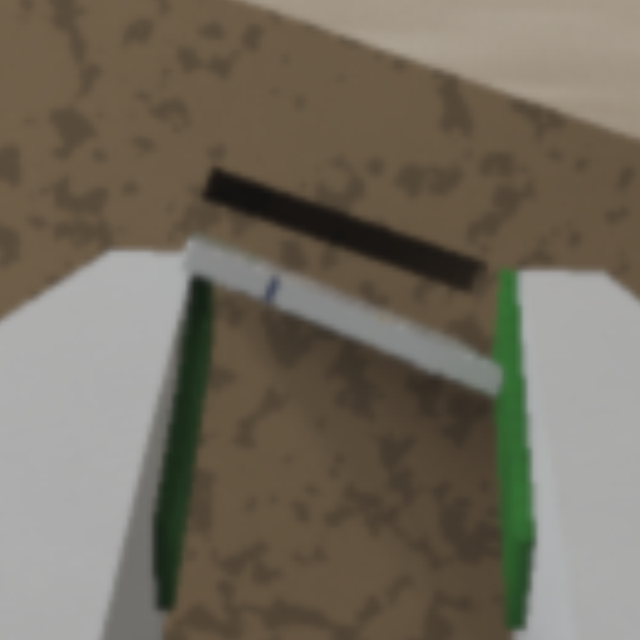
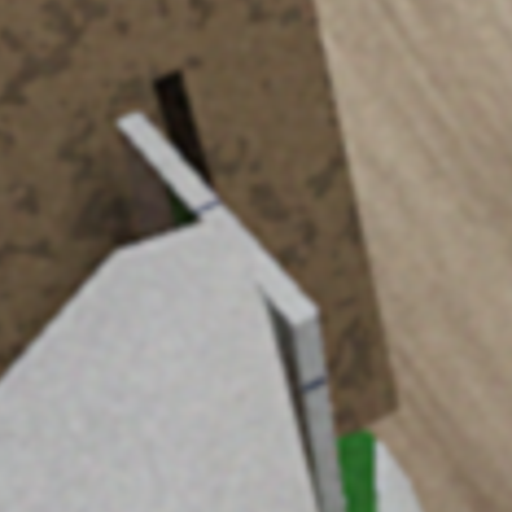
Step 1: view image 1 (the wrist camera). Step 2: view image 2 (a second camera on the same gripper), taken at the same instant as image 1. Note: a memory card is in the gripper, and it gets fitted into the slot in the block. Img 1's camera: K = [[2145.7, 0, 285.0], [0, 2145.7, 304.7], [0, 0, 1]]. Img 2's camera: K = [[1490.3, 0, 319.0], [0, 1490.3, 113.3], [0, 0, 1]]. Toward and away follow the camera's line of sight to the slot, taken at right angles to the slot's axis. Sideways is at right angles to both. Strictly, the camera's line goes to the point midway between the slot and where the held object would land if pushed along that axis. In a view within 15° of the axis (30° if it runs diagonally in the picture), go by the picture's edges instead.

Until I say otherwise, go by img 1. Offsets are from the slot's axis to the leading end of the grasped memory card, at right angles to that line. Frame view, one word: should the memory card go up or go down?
up
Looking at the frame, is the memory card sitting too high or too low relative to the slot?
Too low
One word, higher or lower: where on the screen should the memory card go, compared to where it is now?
higher
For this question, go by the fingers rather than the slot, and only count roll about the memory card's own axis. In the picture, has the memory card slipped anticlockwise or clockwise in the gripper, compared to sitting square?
clockwise
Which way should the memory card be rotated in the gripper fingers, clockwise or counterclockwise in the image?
Counterclockwise
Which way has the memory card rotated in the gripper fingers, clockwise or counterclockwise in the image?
Clockwise
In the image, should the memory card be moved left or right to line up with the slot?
Right
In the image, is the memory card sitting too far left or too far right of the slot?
Left
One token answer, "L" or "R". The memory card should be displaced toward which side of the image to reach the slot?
R
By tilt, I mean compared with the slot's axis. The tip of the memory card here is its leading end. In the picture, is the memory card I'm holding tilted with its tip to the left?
Yes
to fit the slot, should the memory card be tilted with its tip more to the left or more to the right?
right
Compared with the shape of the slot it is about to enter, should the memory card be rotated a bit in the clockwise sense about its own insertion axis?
No
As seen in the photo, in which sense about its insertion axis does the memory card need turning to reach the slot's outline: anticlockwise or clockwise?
anticlockwise
